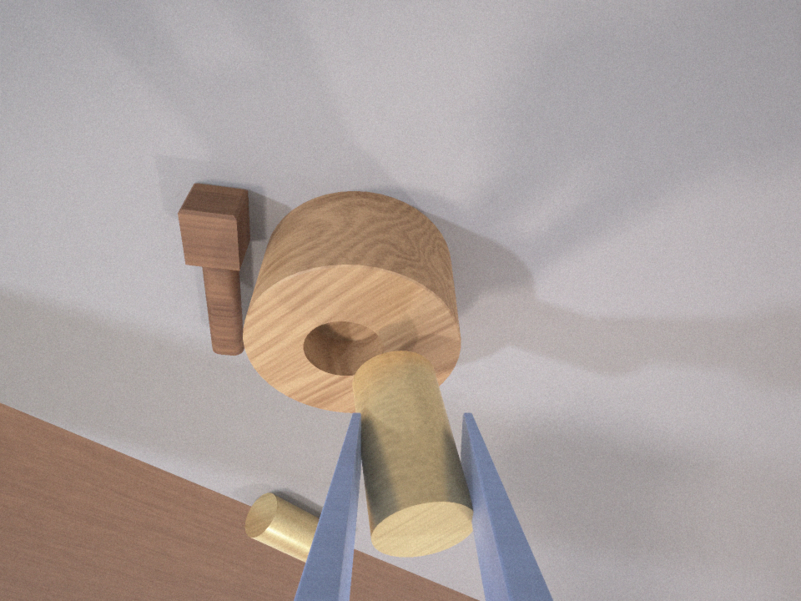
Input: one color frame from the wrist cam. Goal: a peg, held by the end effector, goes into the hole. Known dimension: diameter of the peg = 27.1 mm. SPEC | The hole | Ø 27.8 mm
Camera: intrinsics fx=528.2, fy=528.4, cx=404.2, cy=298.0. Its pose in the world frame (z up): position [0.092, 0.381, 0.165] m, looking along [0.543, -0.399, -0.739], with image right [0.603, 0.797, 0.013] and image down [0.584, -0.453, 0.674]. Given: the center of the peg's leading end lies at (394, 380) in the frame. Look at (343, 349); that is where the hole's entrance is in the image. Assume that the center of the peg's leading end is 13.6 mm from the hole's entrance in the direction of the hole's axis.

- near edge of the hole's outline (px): (344, 321)
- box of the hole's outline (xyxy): [303, 321, 384, 375]
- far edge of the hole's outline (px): (343, 375)
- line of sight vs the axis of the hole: 48°
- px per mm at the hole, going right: 2.9
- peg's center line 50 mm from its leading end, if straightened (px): (393, 535)
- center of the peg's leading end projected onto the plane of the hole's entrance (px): (394, 349)
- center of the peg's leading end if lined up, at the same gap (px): (340, 381)

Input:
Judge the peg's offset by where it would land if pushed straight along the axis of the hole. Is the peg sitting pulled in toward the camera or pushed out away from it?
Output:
Pulled in toward the camera, 1.4 mm.

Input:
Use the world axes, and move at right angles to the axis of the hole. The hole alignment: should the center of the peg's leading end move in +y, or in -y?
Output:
-y

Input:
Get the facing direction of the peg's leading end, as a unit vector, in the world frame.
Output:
[-0.06, -0.15, -0.99]

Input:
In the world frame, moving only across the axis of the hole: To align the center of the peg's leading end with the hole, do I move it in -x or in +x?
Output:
-x

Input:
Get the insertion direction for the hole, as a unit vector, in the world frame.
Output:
[0.00, 0.00, -1.00]

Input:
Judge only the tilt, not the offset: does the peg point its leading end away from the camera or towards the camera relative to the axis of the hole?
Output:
away

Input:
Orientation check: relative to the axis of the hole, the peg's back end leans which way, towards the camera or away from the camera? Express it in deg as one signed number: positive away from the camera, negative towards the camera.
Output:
-3

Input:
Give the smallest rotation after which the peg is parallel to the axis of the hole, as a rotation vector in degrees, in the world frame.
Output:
[9, -3, 0]

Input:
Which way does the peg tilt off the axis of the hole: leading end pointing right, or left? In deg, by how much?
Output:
left, 9°

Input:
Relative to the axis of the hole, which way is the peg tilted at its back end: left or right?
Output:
right
